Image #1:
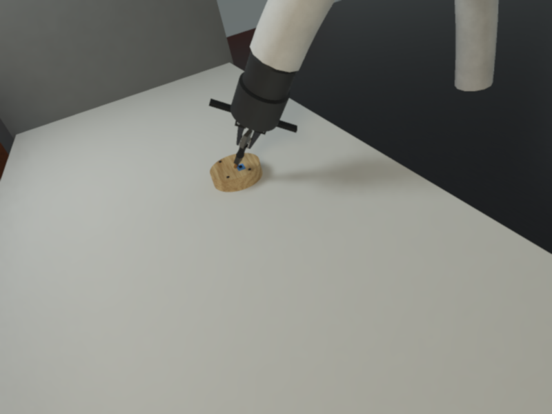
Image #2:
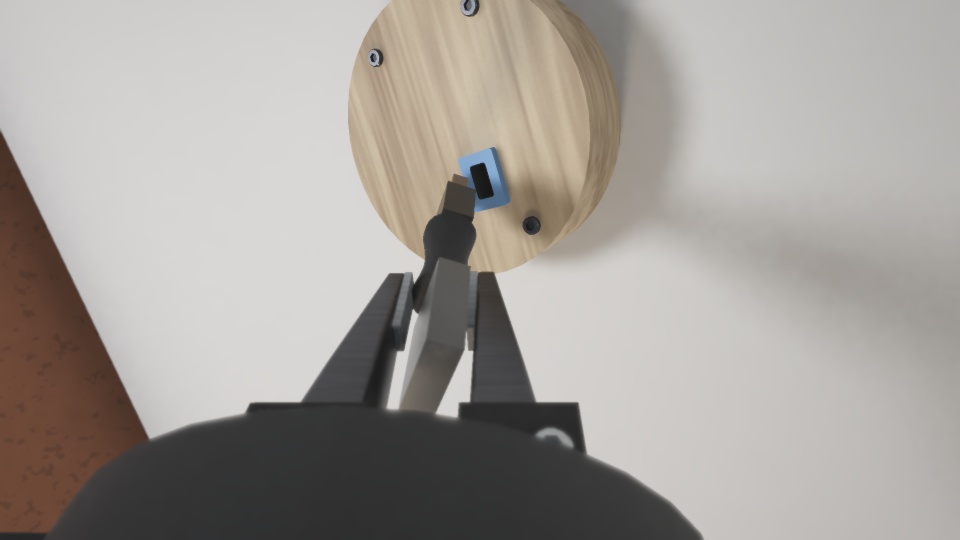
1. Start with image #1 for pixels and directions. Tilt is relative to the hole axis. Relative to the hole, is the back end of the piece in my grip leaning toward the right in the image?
Yes

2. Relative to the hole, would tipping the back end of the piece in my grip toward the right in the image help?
No

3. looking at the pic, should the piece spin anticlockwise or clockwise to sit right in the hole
anticlockwise

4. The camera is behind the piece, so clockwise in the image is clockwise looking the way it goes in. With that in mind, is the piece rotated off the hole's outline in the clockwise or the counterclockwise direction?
It's rotated off in the clockwise direction.

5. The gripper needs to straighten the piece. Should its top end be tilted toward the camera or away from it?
away

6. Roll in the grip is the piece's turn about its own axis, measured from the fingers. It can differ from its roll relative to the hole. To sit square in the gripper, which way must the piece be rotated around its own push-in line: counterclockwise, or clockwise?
It must be rotated counterclockwise, by 21 degrees.

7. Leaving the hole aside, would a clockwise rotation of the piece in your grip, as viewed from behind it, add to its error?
Yes

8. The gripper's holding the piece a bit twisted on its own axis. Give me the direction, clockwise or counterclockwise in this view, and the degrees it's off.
Clockwise, 21°

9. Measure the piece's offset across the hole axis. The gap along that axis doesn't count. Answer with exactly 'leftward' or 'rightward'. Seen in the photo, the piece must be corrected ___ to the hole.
rightward

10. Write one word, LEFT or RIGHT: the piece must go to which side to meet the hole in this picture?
RIGHT

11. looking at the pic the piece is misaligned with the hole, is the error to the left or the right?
to the left

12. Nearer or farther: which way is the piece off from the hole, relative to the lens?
Nearer

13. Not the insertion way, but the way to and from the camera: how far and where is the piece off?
0.7 mm too close to the camera
